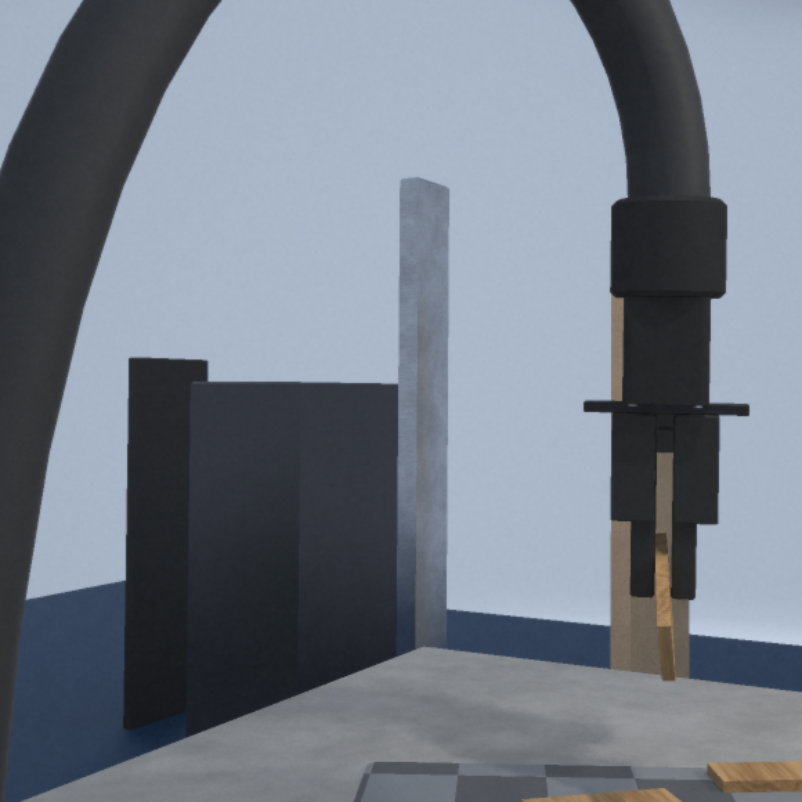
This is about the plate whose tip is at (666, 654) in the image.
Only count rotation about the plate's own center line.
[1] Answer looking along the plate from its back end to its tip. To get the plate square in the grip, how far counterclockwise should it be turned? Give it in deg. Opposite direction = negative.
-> +4.6
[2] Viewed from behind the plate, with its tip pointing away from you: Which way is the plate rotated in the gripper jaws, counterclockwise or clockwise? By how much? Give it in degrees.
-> clockwise, 4.6°
